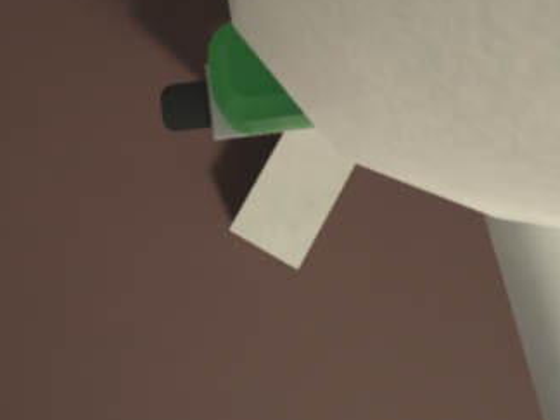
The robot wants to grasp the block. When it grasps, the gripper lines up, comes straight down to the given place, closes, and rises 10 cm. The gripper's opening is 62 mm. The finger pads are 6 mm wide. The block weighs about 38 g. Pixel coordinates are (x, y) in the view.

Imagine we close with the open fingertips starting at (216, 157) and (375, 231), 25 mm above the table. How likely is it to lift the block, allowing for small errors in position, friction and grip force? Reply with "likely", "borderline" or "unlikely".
borderline
